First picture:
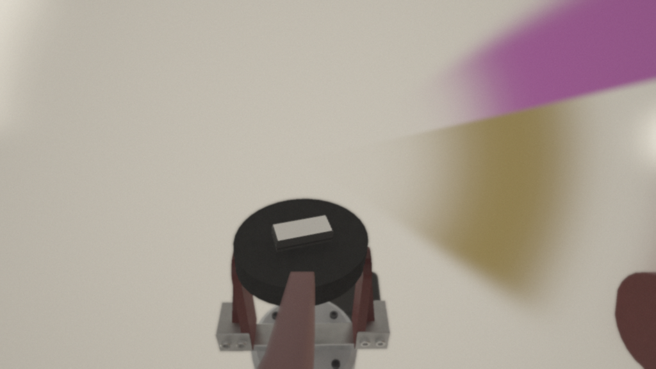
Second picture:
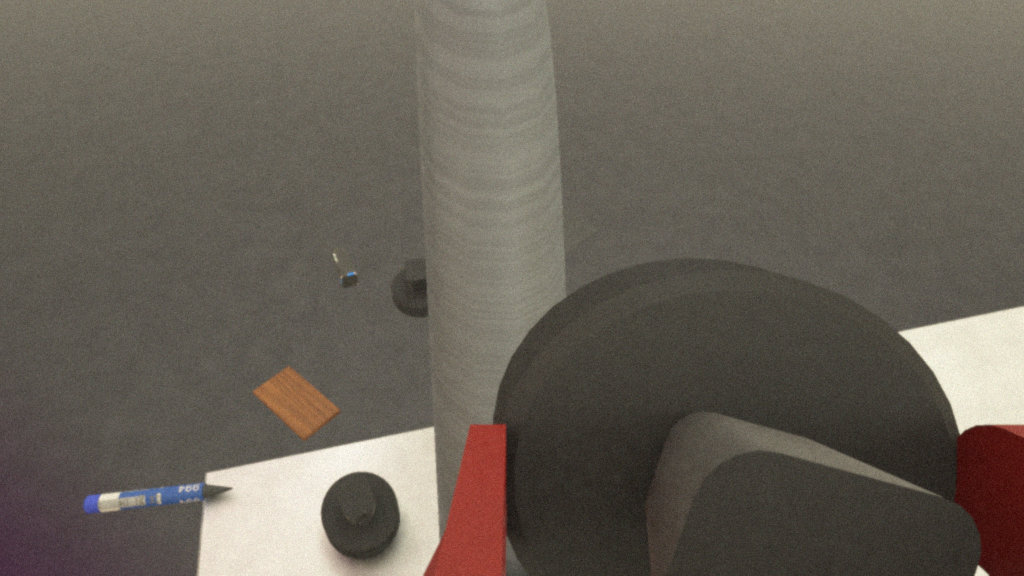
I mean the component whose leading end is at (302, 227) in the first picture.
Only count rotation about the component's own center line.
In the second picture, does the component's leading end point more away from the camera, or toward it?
Away

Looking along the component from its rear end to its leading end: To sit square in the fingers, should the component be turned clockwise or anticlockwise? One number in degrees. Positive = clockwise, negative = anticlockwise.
-16

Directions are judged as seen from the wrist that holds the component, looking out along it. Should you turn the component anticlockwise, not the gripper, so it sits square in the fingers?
Yes

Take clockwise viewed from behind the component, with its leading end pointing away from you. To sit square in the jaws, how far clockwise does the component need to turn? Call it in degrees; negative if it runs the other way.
-16

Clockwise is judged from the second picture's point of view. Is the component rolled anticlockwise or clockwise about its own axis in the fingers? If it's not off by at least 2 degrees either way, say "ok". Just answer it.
Clockwise
